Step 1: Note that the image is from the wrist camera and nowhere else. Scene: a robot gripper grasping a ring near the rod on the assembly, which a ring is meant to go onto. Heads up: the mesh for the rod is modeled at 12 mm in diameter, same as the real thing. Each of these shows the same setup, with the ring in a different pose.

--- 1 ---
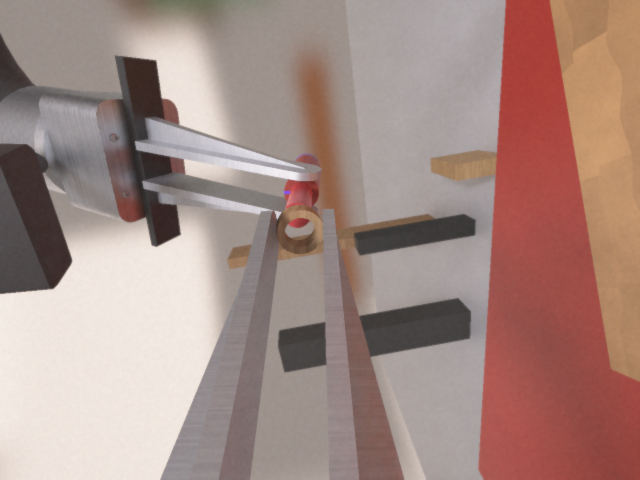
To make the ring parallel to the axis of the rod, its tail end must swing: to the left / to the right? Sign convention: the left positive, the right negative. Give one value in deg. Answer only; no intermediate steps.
9
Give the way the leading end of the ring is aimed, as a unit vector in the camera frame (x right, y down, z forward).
[-0.15, -0.41, 0.90]

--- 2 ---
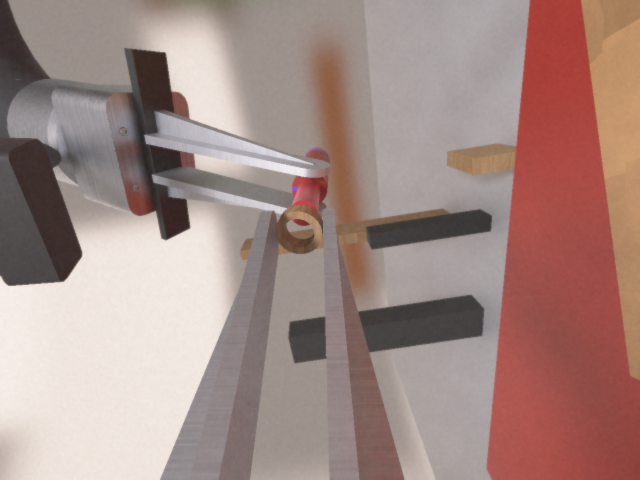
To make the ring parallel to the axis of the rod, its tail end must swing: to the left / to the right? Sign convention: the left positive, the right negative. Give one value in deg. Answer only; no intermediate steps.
-3
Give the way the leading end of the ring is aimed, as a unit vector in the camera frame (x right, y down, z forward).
[0.10, -0.47, 0.88]

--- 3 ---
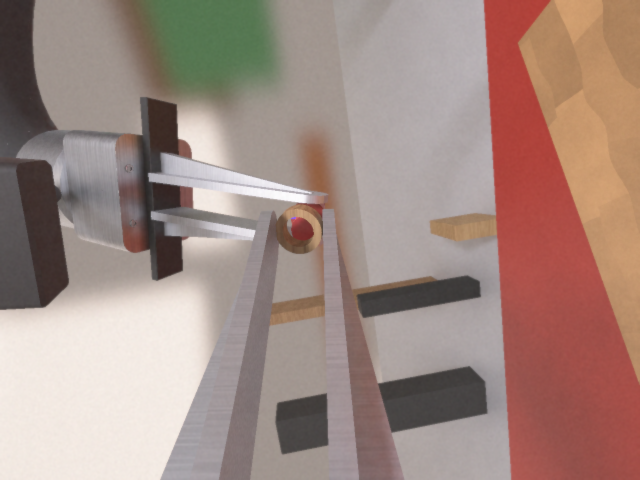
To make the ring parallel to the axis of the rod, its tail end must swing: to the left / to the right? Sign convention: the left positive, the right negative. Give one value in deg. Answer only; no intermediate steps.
-8
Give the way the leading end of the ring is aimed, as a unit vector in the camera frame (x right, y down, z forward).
[0.14, -0.36, 0.92]

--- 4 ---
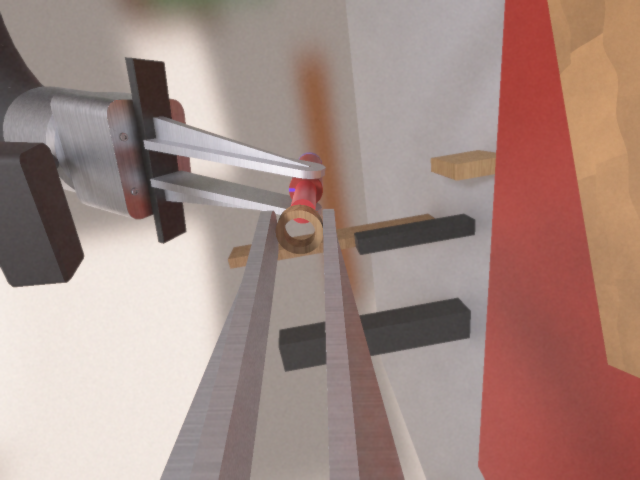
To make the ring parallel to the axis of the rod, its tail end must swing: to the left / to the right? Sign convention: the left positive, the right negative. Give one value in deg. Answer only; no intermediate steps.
0
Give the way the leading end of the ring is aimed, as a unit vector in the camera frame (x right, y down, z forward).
[0.00, -0.42, 0.91]

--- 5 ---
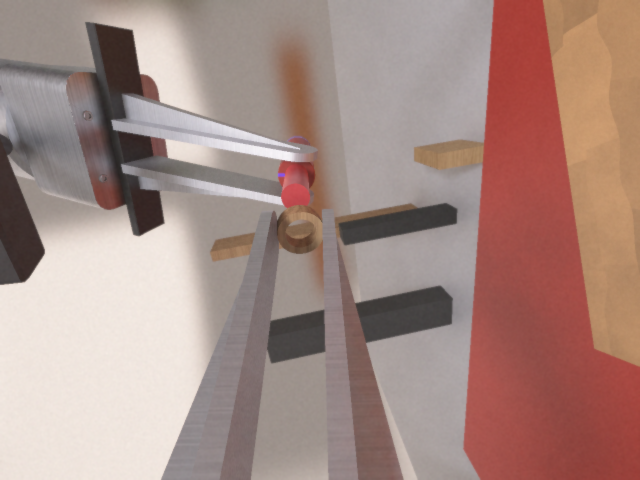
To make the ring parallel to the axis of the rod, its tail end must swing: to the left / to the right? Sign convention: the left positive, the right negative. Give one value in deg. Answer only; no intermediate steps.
7
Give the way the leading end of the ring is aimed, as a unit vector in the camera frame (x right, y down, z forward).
[-0.17, -0.49, 0.85]

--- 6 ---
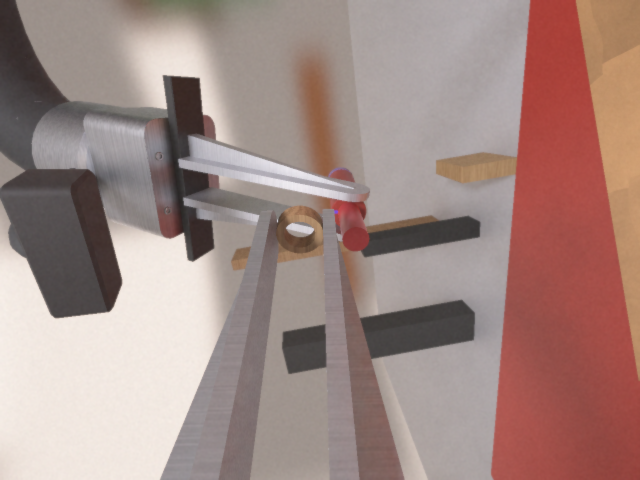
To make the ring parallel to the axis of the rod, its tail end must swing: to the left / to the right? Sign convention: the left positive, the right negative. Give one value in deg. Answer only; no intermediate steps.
0
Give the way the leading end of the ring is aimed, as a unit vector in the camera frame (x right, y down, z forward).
[-0.02, -0.59, 0.80]

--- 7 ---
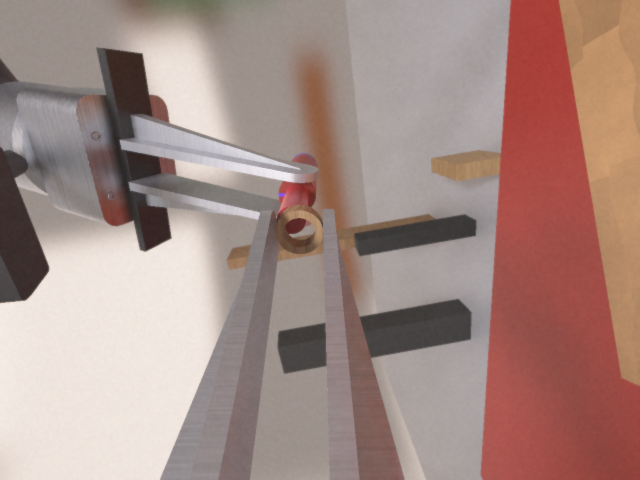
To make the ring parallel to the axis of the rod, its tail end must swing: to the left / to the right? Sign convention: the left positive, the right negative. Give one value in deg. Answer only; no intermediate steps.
0
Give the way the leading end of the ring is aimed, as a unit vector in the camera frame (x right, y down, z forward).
[0.00, -0.42, 0.91]

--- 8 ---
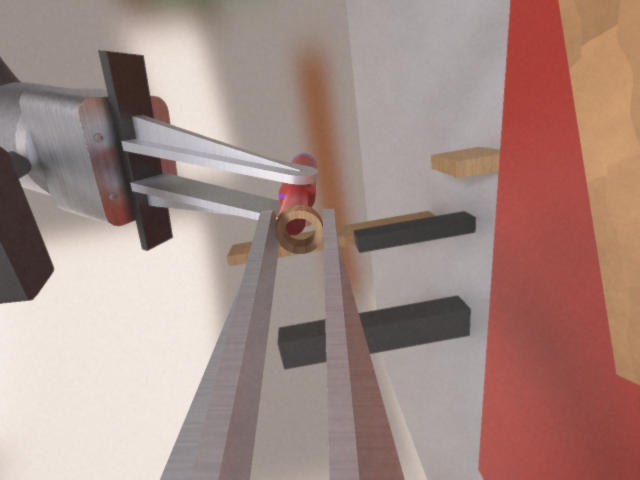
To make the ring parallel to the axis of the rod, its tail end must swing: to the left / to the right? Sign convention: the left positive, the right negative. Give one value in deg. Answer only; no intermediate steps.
1
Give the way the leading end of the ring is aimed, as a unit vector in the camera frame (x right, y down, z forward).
[-0.02, -0.43, 0.90]
